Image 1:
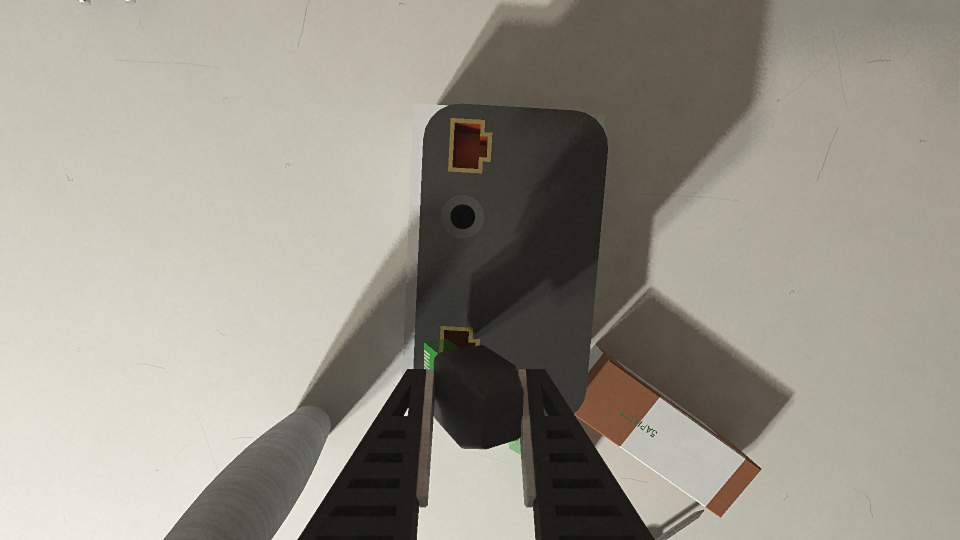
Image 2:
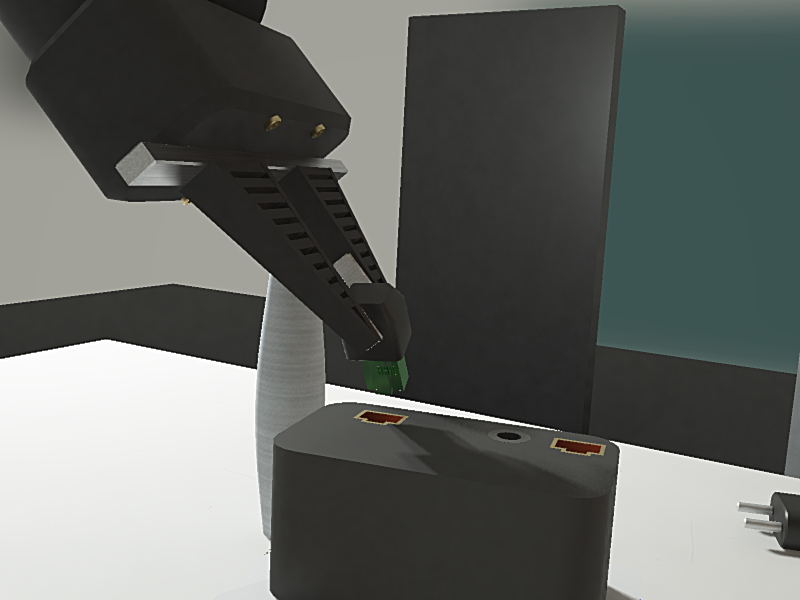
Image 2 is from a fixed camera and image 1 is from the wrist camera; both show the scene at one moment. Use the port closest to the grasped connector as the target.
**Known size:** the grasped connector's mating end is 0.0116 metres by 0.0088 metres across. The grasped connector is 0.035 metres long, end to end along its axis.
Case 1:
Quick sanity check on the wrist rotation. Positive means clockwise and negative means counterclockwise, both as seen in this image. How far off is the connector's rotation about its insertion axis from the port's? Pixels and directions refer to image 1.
-3°

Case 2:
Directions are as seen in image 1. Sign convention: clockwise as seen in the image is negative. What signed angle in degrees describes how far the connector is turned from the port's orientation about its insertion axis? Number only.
3

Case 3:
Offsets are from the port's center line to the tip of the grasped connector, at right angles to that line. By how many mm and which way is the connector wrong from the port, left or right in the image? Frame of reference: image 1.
5.2 mm left

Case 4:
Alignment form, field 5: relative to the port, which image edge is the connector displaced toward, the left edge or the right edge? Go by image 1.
Left edge
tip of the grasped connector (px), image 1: [434, 360]
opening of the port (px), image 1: [455, 350]
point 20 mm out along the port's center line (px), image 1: [451, 374]
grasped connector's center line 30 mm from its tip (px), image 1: [491, 408]
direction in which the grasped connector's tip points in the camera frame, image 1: [-0.49, -0.18, 0.85]
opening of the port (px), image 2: [381, 417]
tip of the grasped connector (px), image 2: [388, 383]
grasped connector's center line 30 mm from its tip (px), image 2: [370, 306]
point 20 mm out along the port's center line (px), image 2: [384, 353]
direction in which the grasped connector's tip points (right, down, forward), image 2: [0.17, 0.80, 0.58]
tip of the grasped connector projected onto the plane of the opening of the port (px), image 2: [386, 412]
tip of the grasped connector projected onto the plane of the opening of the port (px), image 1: [437, 350]
